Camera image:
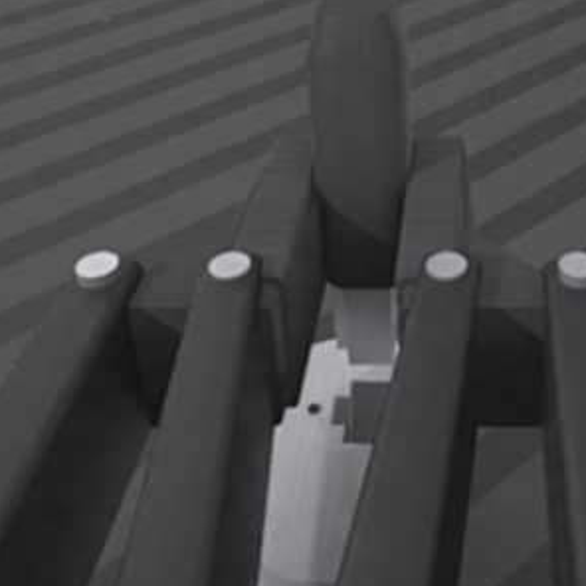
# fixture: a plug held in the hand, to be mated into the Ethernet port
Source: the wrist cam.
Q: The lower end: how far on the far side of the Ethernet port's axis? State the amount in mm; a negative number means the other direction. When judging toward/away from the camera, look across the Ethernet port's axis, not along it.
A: 4
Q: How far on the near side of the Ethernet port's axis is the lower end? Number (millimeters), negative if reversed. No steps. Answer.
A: -4
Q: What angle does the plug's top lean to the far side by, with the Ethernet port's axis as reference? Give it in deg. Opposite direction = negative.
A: 3.5
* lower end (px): [375, 339]
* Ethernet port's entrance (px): [370, 411]
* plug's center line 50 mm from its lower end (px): [358, 38]
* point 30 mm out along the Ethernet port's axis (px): [368, 258]
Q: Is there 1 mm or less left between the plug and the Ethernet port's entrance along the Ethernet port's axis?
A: no
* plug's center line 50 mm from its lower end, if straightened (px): [372, 48]
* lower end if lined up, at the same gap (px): [369, 359]
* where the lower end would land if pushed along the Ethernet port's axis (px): [375, 391]
